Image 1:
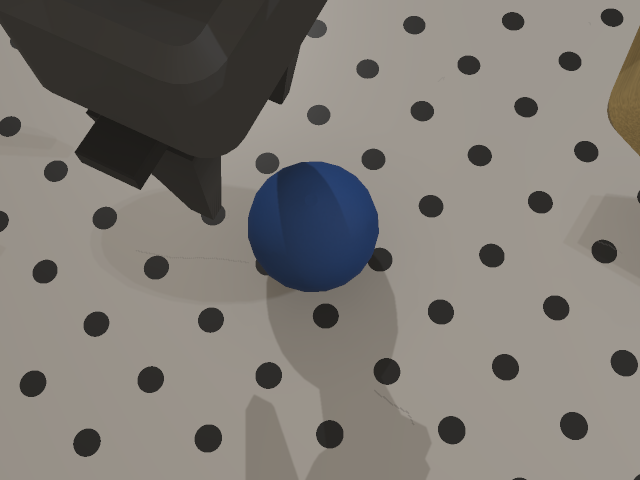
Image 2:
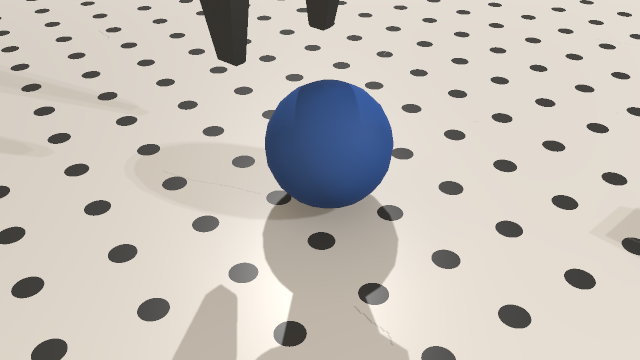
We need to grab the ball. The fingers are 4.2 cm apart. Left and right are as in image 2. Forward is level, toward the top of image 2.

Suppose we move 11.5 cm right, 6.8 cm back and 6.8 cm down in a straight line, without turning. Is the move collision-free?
No
